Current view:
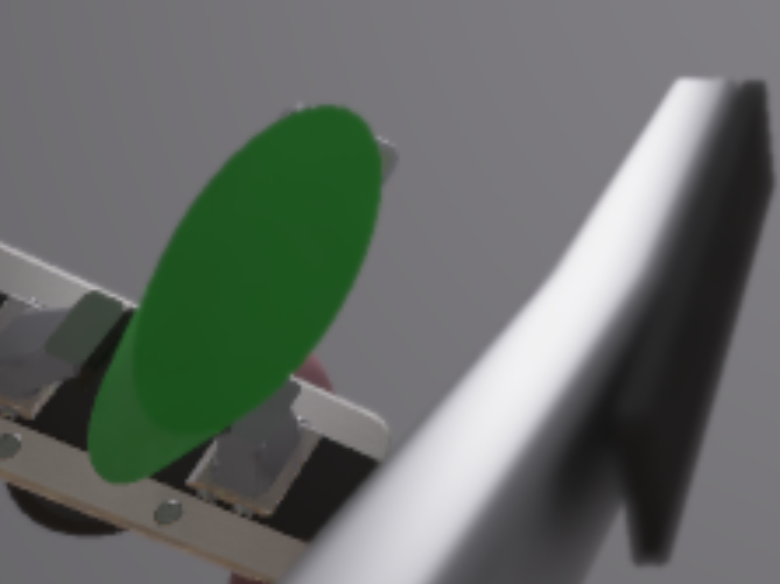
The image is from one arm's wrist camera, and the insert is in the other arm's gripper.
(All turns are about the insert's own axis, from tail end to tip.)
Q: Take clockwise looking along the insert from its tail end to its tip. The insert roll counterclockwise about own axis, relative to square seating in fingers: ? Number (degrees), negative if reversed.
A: -9
